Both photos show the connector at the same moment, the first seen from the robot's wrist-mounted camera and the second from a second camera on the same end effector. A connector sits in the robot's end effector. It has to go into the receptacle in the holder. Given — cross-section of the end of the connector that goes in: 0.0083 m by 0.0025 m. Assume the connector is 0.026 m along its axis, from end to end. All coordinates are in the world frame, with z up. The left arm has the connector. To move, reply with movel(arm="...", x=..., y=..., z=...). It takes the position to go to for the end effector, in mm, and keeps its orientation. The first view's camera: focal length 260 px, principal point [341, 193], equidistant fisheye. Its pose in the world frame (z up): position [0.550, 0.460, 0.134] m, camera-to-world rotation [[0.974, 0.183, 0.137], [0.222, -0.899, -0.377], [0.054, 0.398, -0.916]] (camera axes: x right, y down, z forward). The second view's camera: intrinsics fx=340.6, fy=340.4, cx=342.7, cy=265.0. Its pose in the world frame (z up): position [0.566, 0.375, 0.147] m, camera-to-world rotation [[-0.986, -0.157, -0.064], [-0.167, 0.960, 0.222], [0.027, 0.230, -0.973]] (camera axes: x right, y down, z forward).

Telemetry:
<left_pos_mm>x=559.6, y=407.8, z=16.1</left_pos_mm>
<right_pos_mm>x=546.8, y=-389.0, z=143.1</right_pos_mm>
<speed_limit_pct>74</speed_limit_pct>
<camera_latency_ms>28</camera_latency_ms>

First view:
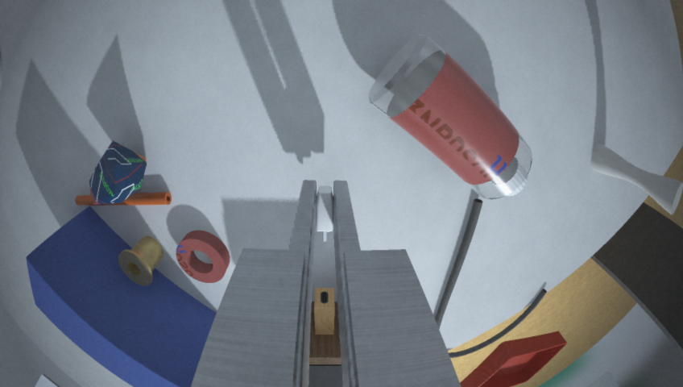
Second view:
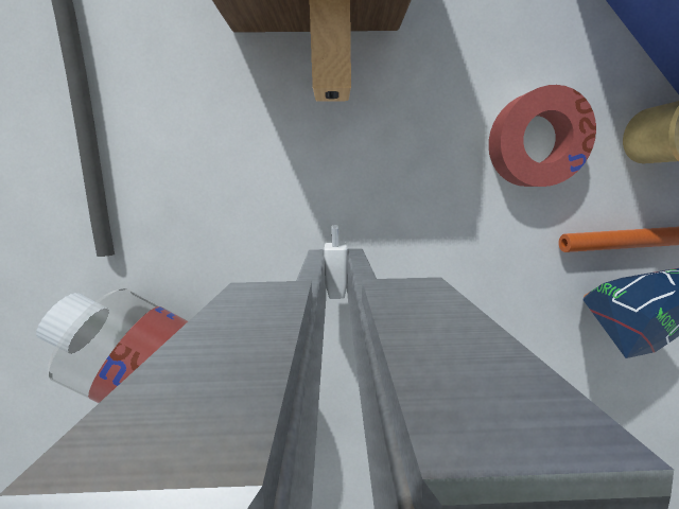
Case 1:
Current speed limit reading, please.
74%
